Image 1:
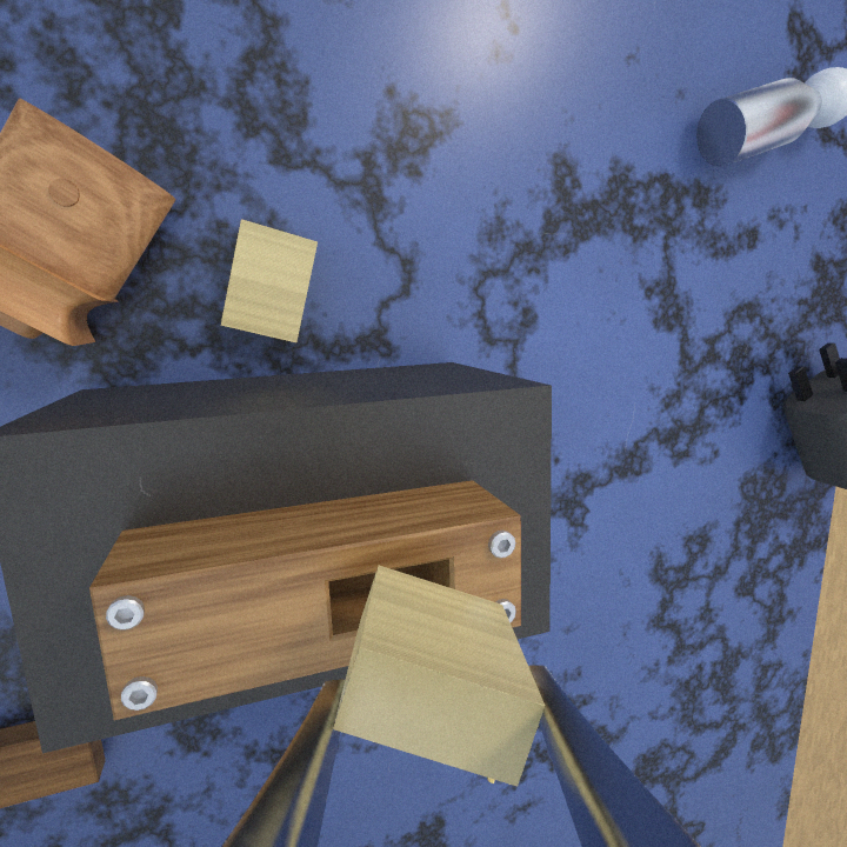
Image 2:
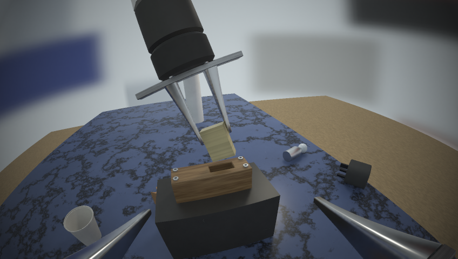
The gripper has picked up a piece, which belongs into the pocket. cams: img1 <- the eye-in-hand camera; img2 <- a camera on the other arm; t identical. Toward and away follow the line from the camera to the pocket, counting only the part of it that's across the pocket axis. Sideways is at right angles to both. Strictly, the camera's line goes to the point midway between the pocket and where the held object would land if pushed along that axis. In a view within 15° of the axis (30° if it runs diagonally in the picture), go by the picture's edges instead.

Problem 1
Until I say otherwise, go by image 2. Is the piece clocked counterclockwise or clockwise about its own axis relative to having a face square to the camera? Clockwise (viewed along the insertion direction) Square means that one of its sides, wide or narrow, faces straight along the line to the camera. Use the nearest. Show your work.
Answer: Across its leading end, its midline runs from [213, 159] to [235, 153]
Square to the camera, that would run from [213, 161] to [235, 151]
So it's rolled about 18° clockwise
So: clockwise
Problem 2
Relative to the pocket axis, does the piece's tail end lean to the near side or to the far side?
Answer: far side
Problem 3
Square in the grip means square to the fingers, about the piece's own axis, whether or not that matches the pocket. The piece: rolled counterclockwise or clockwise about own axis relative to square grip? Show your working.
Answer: Across its leading end, its midline runs from [213, 159] to [235, 153]
Square in the fingers, that would run from [213, 161] to [235, 151]
So it's rolled about 22° clockwise
So: clockwise
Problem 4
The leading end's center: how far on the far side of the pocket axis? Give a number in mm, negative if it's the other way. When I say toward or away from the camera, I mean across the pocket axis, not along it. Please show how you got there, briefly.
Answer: Image 2: leading end at [224, 156], pocket at [221, 166]
Image 1: leading end at [431, 612], pocket at [393, 598]
Let g be the gap along the axis, d the offset away from image 2's camera, and s the offset to the right in image 2
s ≈ 4.5 mm
In image 2 it looks 11.0 mm out along the axis: 0.84 g + 0.54 d - 0.01 s = 11.0
In image 1 it looks 6.1 mm out along the axis: 0.53 g - 0.71 d + 0.47 s = 6.1
Solving: g = 11.3 mm, d = 2.8 mm
So: 2.8
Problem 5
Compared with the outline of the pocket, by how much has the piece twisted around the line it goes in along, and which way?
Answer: Clockwise, 22°.
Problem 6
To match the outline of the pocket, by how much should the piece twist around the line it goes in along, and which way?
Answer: Anticlockwise, 22°.
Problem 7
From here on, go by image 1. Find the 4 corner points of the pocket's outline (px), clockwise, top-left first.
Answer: [329, 583], [450, 560], [452, 612], [333, 637]
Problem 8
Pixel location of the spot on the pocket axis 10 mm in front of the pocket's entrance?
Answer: [405, 622]
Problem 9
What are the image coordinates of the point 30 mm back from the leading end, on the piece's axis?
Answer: [437, 692]
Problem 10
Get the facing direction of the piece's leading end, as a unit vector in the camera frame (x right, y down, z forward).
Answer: [-0.01, -0.04, 1.00]
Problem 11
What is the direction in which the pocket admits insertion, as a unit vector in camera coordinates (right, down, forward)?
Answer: [-0.30, -0.19, 0.93]
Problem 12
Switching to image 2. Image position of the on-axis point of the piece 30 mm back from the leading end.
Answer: [213, 132]
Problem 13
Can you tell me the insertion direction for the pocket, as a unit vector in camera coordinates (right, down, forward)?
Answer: [0.05, 0.93, 0.37]
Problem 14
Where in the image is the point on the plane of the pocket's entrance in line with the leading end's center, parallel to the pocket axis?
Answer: [225, 165]
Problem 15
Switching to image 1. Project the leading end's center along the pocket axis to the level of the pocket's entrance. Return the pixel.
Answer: [415, 586]
